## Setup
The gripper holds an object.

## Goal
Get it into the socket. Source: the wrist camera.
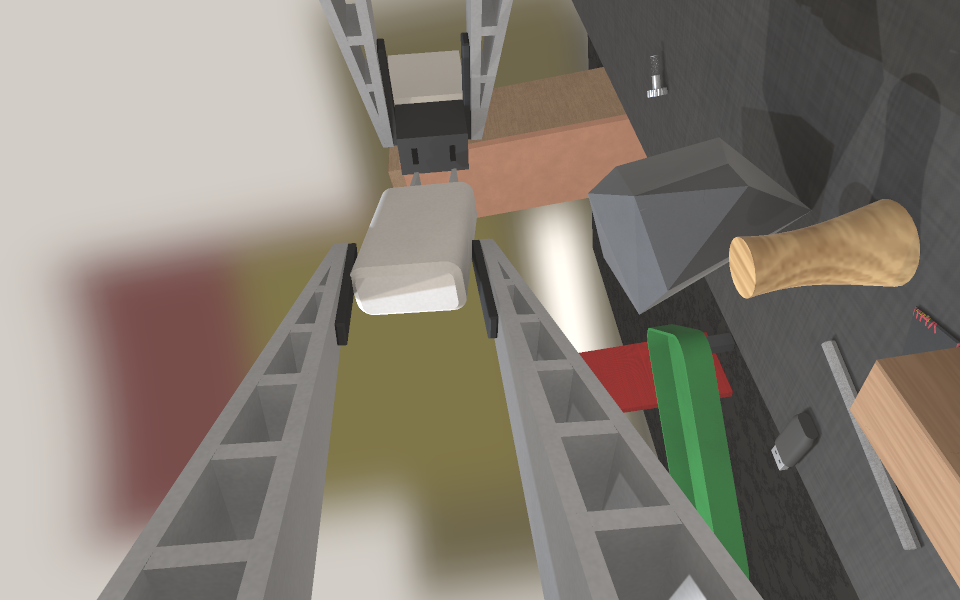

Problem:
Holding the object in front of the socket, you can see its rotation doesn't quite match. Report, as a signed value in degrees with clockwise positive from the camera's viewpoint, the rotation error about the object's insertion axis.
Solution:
-6 degrees
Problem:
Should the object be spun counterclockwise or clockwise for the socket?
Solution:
Clockwise
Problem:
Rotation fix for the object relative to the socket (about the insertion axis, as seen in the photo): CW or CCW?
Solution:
CW
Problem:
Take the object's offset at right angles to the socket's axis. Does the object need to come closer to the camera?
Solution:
Yes.
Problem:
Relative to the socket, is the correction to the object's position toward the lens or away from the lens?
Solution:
Toward the lens
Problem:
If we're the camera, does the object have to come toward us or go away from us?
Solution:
toward us
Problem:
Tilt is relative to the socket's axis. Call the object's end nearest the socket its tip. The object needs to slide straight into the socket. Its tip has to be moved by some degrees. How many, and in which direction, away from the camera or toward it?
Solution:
16 degrees, toward the camera.
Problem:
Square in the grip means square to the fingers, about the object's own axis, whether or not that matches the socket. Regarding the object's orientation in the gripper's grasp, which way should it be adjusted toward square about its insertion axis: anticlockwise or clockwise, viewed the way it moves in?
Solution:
Clockwise
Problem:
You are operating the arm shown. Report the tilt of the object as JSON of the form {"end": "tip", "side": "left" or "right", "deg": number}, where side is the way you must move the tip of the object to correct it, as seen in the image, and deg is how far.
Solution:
{"end": "tip", "side": "left", "deg": 10}
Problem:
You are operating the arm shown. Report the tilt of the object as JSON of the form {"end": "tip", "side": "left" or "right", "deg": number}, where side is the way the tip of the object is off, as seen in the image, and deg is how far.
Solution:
{"end": "tip", "side": "right", "deg": 10}
